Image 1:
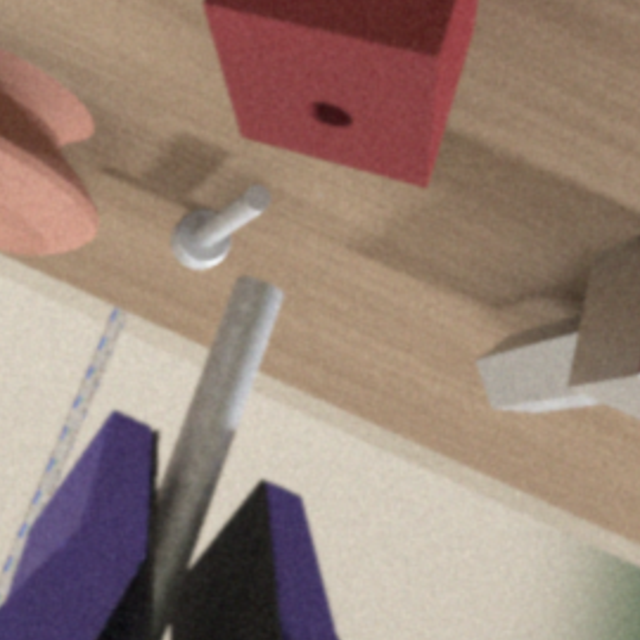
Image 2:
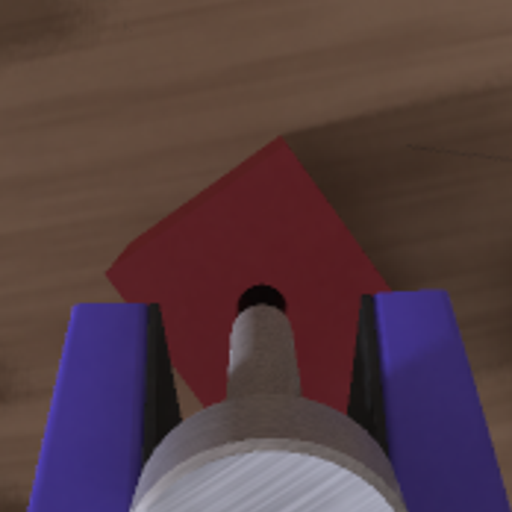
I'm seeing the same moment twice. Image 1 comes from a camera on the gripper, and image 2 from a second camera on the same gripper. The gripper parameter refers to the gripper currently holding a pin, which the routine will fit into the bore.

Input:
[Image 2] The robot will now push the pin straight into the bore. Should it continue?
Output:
Not yet. Move the pin 0.003 m toward the bottom of the picture. Then push it straight in.
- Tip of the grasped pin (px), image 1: (260, 286)
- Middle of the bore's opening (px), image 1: (329, 114)
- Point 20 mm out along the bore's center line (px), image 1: (279, 254)
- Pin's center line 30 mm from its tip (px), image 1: (168, 540)
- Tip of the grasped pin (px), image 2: (262, 334)
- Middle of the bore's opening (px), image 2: (261, 309)
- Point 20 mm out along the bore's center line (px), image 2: (263, 349)
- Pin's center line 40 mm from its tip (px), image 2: (266, 484)
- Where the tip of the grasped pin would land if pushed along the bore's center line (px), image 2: (260, 288)
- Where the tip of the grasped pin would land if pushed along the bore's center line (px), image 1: (320, 120)
